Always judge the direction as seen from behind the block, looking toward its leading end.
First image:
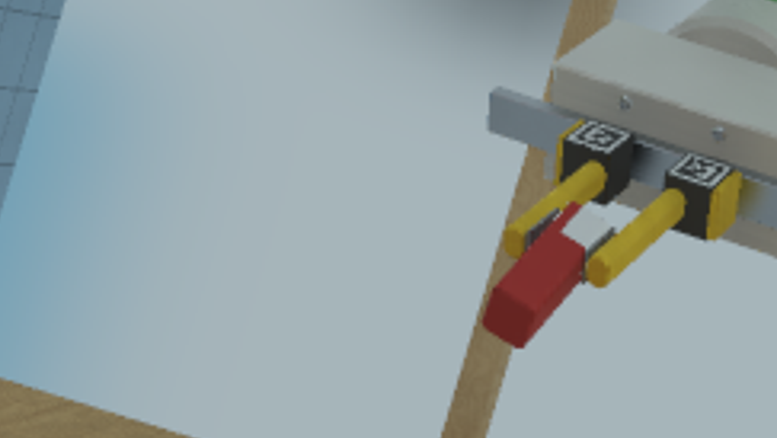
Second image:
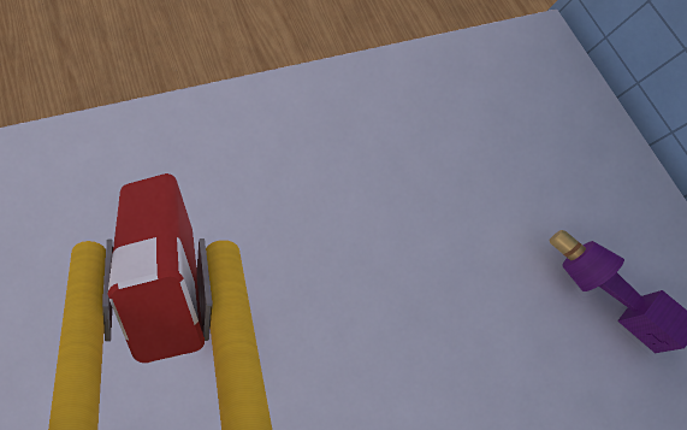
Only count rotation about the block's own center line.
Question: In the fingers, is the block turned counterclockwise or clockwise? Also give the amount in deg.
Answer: 17° counterclockwise
